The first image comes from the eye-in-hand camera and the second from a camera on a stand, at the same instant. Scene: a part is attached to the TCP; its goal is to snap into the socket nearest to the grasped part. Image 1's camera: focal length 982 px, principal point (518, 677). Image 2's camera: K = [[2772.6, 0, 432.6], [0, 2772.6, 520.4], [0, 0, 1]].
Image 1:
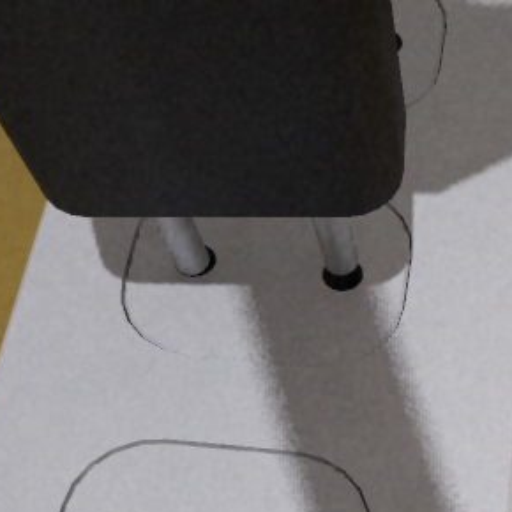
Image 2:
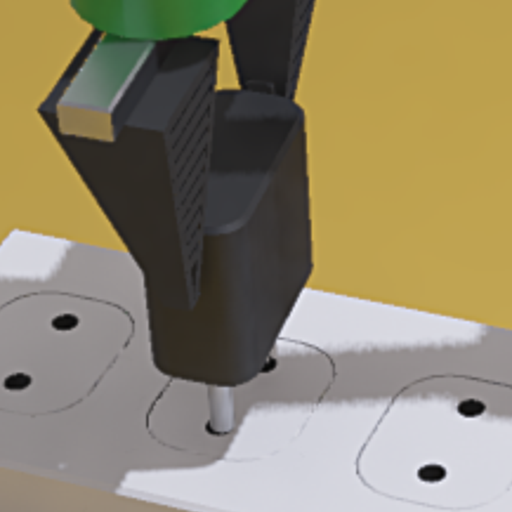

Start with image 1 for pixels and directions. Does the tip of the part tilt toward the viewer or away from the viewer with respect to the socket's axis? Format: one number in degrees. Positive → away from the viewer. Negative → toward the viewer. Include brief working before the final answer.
Tip at (267, 263)
30 mm back along its center line: (193, 54)
If it were straight, that would be at (206, 43)
The difference has a component of 7.7 px toward the viewer
At about 7.47 px/mm, that's 7.7 / 7.47 = 1.0 mm
Its upper end leans asin(1.0 / 30) = 2° that way, so its tip points away from the viewer
=> 2
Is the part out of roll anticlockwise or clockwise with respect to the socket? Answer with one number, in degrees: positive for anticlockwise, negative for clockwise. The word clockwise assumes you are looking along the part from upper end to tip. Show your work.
Across its tip, its midline runs from (177, 263) to (358, 263)
Matched to the socket, that would run from (178, 256) to (357, 269)
So it's rolled about 5° anticlockwise
=> 5
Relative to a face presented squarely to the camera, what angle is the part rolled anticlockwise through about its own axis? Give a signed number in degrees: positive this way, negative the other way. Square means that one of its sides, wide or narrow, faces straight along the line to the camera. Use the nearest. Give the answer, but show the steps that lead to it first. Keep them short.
Across its tip, its midline runs from (177, 263) to (358, 263)
Square to the camera, that would run from (179, 290) to (354, 237)
So it's rolled about 20° clockwise
=> -20
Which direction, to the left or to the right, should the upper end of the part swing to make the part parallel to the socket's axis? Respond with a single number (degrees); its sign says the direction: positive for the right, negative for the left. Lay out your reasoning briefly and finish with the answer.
Tip at (267, 263)
30 mm back along its center line: (193, 54)
If it were straight, that would be at (206, 43)
The difference has a component of 15.7 px to the left
At about 10.24 px/mm, that's 15.7 / 10.24 = 1.5 mm
Its upper end leans asin(1.5 / 30) = 3° that way, so its tip points to the right
=> 3
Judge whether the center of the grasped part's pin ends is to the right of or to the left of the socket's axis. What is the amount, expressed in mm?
0.0 mm
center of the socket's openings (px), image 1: (269, 267)
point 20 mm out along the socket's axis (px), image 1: (232, 135)
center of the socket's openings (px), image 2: (241, 395)
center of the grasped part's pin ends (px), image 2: (240, 392)
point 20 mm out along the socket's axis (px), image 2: (231, 306)
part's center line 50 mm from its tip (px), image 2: (222, 170)
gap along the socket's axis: 0.6 mm
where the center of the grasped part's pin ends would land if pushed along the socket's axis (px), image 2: (241, 395)
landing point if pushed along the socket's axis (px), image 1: (268, 266)
